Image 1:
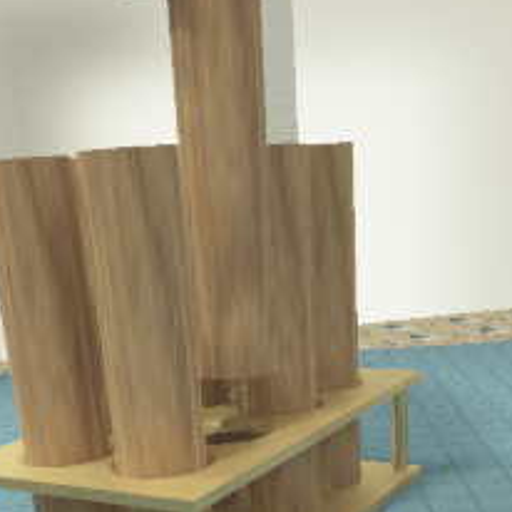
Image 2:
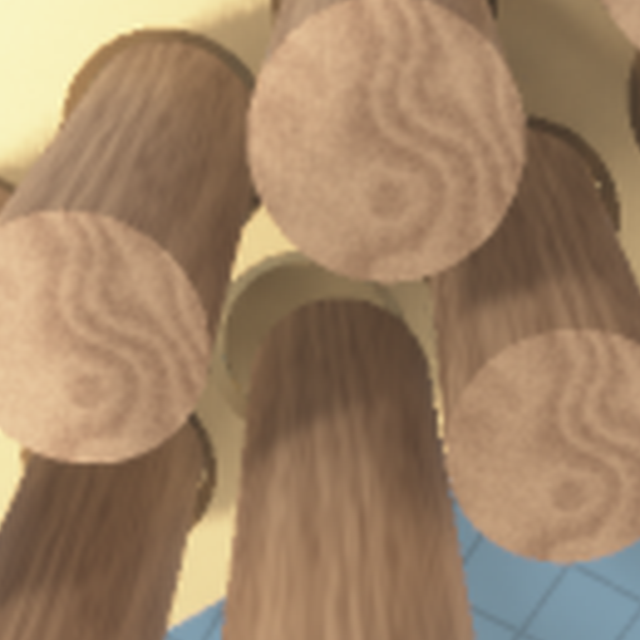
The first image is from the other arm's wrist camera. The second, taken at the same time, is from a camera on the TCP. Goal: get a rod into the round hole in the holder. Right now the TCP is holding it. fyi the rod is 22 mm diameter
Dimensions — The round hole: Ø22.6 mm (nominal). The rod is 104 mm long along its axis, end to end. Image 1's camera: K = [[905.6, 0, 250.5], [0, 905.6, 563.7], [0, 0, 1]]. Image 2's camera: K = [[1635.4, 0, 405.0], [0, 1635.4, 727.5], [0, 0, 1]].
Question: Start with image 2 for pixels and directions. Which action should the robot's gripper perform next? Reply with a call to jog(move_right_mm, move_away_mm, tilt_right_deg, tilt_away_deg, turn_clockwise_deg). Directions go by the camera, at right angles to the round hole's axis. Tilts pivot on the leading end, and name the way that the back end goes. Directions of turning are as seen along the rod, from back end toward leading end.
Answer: jog(-4.4, 1.4, -2, 1, 0)
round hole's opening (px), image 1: (227, 431)
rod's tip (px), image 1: (235, 371)
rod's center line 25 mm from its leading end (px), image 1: (230, 274)
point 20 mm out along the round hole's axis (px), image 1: (221, 357)
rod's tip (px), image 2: (341, 387)
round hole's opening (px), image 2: (309, 350)
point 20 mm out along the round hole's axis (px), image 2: (302, 408)
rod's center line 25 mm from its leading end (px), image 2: (343, 466)
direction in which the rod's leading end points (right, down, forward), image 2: [-0.04, -0.52, 0.85]
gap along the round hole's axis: 15 mm
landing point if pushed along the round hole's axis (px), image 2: (343, 344)
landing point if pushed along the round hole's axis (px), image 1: (240, 427)
